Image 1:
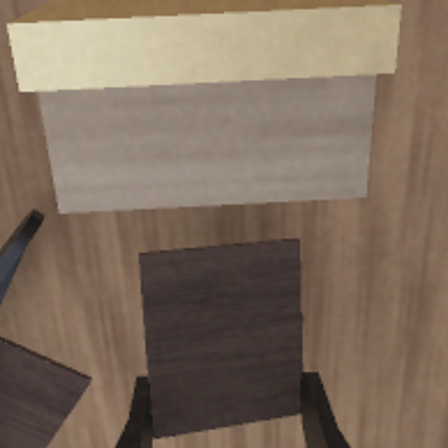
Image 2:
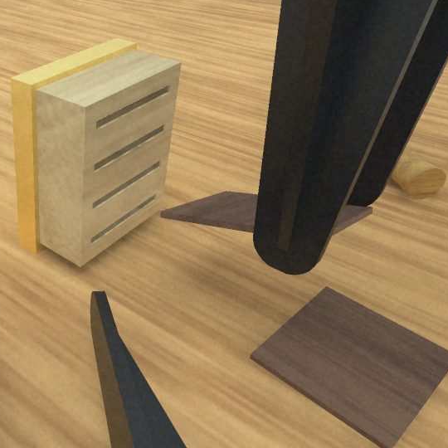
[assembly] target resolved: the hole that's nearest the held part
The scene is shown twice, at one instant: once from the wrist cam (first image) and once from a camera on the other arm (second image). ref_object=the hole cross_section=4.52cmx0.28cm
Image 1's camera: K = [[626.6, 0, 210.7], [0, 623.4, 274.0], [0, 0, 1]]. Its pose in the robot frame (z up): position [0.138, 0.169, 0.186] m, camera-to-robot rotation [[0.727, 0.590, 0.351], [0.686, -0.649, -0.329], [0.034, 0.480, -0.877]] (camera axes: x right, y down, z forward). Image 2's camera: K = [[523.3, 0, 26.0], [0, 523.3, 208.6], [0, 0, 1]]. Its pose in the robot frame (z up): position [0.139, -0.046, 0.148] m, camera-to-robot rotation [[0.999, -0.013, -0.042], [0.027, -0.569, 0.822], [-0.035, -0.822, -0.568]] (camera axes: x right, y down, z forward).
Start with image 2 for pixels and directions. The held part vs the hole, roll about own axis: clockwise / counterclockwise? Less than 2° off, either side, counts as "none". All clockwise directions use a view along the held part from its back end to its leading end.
clockwise
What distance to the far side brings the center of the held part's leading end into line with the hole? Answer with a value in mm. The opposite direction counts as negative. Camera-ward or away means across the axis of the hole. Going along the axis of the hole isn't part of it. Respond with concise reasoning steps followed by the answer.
Image 2: leading end at (195, 203), hole at (128, 184)
Image 1: leading end at (221, 245), hole at (206, 139)
Let g be the gap along the axis, d the offset away from image 2's camera, and s the offset downward in image 2
s ≈ -3.5 mm
In image 2 it looks 25.6 mm out along the axis: 0.88 g + 0.48 d = 25.6
In image 1 it looks 2.6 mm across the axis (right is positive): 0.8 d - 0.6 s = 2.6
Solving: g = 28.8 mm, d = 0.6 mm
Answer: -0.6
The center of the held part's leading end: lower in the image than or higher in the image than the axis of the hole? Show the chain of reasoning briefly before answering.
Leading end at (195, 203), hole at (128, 184)
Gap along the axis ≈ 28.8 mm
Pushed straight in, it lands at (132, 176)
Its miss has a component of 8.5 px toward the top of the picture
Scale that way ≈ 2.45 px/mm
Offset = 8.5 / 2.45 = 3.5 mm
Answer: higher
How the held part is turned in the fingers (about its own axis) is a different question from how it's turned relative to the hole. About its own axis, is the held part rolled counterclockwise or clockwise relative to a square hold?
clockwise
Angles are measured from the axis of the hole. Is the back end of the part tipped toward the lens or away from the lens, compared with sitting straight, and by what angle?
Toward the lens, 10°
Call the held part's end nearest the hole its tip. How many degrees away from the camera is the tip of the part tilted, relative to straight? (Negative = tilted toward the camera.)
10°
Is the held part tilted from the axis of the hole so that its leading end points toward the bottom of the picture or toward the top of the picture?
down
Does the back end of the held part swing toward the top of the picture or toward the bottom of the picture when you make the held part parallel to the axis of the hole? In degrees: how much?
down, 14°
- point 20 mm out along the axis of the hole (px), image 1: (210, 212)
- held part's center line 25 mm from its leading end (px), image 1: (225, 334)
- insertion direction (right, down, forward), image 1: [-0.04, -0.88, -0.48]
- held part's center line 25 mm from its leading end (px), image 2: (260, 212)
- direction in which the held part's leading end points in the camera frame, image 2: [-0.66, -0.13, 0.74]
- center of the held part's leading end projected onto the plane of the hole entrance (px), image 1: (217, 141)
